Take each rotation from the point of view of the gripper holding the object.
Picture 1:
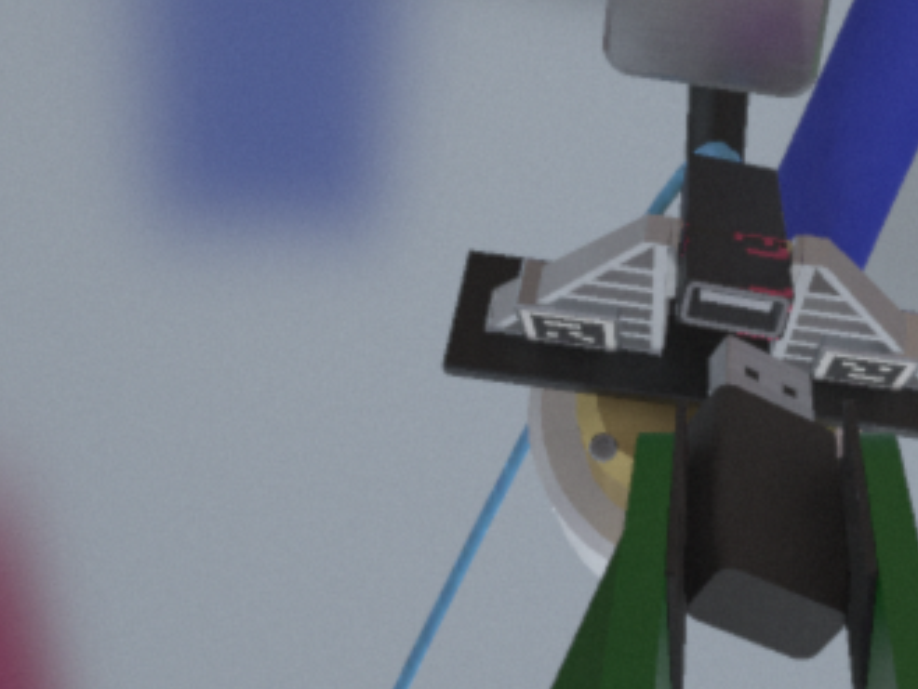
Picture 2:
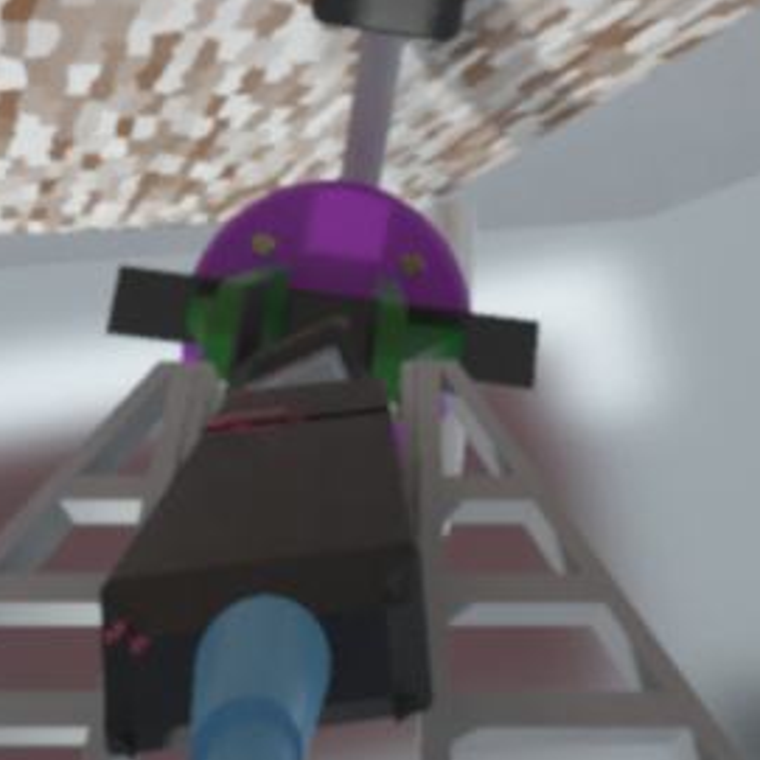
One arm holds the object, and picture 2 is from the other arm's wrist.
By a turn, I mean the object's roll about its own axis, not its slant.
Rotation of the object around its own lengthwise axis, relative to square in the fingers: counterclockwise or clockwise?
Clockwise
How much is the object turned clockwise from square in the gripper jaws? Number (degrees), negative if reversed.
31
